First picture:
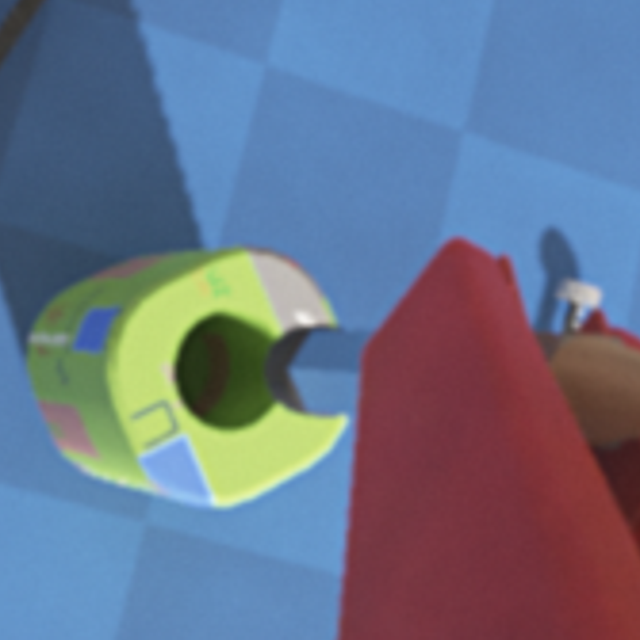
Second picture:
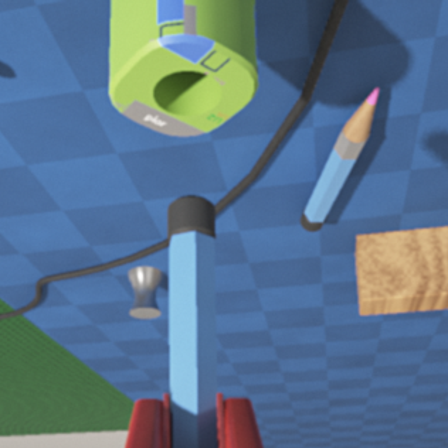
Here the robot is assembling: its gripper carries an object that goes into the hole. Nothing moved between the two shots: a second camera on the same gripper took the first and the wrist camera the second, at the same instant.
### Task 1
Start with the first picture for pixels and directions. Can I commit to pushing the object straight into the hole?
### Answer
Yes. It's lined up and straight, so push it straight in.
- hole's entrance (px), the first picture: (229, 370)
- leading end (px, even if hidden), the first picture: (303, 369)
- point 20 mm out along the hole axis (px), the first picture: (282, 374)
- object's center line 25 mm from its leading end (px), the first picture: (387, 375)
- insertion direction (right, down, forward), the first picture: [-0.32, 0.22, 0.92]
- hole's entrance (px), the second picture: (187, 94)
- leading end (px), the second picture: (191, 205)
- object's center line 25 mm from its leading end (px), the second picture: (192, 310)
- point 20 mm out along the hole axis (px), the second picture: (188, 170)
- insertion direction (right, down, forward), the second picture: [-0.01, -0.97, 0.25]
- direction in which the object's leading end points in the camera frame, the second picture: [-0.01, -0.97, 0.25]
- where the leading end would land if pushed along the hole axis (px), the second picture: (190, 95)
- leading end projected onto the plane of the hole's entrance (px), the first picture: (226, 364)
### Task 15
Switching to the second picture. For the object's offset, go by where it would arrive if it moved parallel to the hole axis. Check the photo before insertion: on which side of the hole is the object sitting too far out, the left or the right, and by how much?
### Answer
The right, 0.7 mm
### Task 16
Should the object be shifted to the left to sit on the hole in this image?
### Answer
Yes
